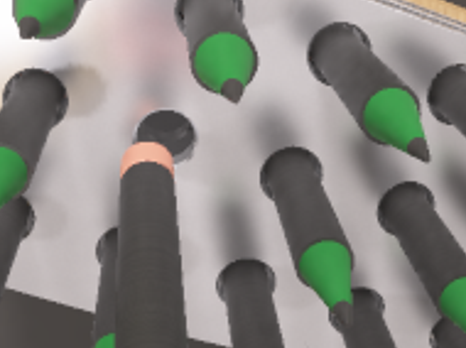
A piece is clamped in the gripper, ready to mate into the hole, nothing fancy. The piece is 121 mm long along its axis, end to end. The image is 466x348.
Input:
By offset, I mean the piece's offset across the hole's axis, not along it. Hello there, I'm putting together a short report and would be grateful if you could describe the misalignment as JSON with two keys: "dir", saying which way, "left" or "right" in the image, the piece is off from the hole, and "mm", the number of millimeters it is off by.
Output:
{"dir": "left", "mm": 5.3}

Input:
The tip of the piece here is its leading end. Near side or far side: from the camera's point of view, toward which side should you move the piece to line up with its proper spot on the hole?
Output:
Near side

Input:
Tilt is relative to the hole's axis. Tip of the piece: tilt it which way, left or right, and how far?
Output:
1.6° to the right

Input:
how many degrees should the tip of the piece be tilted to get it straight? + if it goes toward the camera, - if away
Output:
-6.2°

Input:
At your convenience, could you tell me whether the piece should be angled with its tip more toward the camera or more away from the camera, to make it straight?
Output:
Away
